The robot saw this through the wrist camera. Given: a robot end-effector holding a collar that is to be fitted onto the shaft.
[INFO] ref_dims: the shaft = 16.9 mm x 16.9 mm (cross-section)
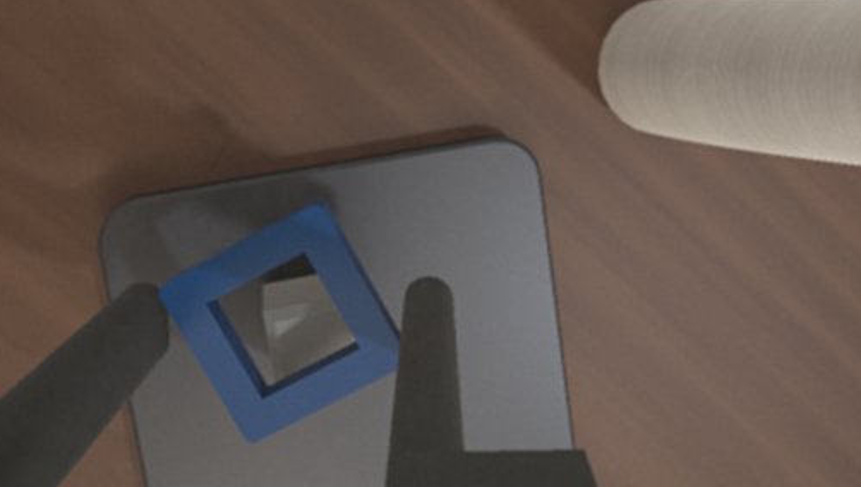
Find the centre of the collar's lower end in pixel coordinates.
(288, 315)
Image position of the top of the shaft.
(316, 349)
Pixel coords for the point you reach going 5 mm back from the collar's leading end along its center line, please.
(283, 325)
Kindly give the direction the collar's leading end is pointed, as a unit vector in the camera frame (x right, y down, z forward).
[0.02, -0.13, 0.99]
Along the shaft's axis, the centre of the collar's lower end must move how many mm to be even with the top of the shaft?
4.0 mm
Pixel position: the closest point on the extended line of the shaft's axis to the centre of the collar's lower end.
(317, 357)
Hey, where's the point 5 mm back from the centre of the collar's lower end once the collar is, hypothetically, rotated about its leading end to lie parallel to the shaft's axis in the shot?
(289, 324)
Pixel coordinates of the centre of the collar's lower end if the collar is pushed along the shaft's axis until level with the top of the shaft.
(287, 308)
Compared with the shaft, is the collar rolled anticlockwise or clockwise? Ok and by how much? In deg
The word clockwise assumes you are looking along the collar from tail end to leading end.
Anticlockwise, 20°
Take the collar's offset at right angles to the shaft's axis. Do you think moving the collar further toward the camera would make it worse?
Yes
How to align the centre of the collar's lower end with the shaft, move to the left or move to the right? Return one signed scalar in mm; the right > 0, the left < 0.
4.2
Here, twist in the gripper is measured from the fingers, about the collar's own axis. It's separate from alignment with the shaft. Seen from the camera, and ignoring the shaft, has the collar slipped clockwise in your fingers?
No
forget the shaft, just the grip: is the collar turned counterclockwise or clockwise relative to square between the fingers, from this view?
counterclockwise
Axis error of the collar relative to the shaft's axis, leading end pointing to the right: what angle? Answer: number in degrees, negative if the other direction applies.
11
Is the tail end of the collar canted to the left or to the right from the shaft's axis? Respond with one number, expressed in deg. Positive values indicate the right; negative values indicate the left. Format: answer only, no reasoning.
-11
